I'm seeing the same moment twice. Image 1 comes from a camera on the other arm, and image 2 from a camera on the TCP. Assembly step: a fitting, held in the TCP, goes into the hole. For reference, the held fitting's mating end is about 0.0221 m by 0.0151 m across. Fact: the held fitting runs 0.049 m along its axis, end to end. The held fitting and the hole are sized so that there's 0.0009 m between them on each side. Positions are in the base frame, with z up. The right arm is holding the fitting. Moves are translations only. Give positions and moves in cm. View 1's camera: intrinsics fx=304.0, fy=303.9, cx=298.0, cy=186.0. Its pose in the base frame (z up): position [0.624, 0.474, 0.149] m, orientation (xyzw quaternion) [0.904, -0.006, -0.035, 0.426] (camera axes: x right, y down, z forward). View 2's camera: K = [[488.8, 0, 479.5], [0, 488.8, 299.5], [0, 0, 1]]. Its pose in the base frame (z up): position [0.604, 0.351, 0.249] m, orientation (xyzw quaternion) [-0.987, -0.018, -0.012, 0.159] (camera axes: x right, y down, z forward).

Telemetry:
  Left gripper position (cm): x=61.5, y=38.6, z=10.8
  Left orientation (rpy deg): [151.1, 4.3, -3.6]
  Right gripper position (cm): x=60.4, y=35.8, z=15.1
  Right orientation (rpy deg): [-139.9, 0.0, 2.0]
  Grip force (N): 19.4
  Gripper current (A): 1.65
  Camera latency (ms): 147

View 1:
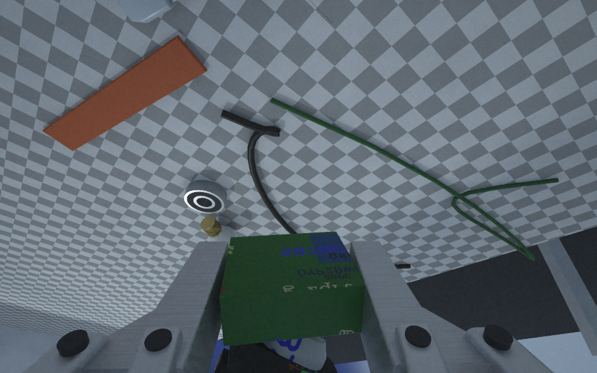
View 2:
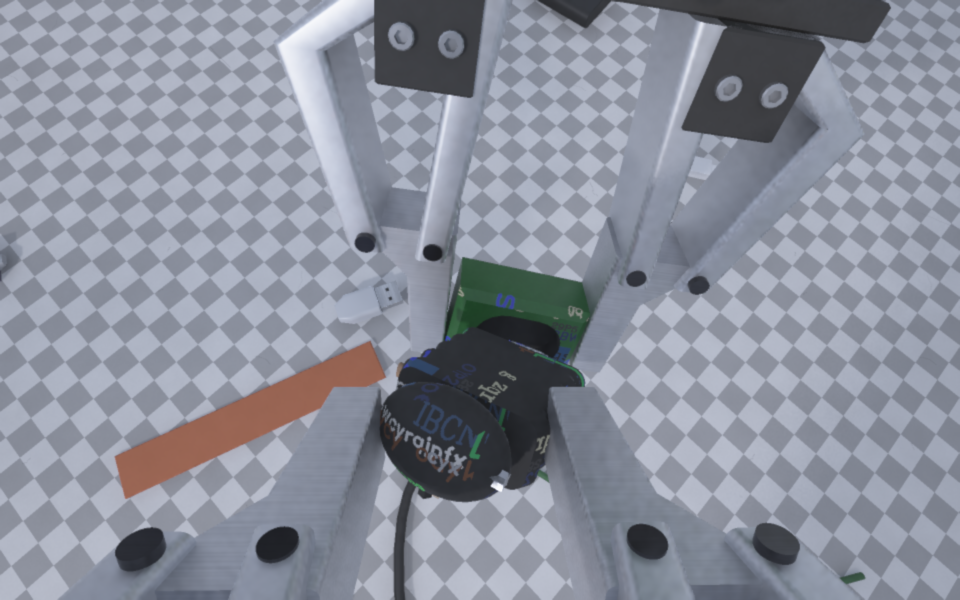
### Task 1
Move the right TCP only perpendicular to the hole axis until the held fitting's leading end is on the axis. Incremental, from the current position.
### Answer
x=-0.2, y=0.1, z=0.2
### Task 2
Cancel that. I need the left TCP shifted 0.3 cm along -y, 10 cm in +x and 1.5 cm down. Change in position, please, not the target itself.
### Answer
x=10.0, y=-0.3, z=-1.5
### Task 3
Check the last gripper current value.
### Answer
1.65 A
